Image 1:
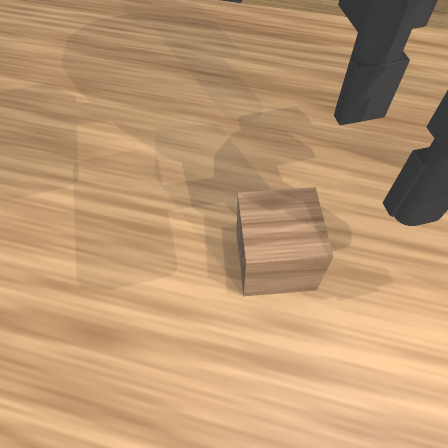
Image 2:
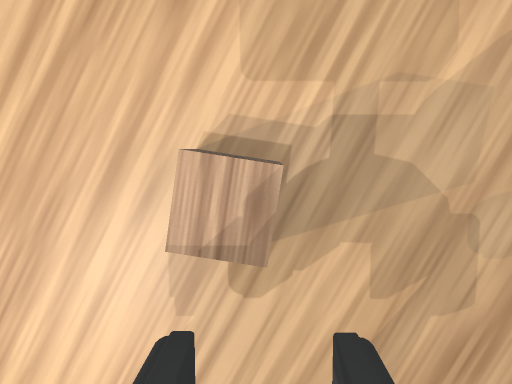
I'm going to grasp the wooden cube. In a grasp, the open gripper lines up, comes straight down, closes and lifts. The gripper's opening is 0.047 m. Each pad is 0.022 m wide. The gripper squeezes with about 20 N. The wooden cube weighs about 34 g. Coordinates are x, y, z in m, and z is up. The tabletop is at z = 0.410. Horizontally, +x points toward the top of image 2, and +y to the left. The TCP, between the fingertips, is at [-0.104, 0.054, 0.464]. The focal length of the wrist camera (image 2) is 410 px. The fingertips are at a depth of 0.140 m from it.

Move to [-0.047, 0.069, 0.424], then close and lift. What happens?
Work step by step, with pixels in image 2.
Open fingertips: [173, 187] and [284, 187]
Their height above the table: 0.014 m
Way in: clear.
The fingers overlap it by 0.025 m from their tips.
Width at the pads: 0.041 m
Once gripped, the pads press on it head-on.
Weight: about 34 g
Center of mass: [228, 202], 0.006 m horizontally from the middle of where it's gripped
The pads can hold that.
Answer: It's held firmly, and lifts cleanly.
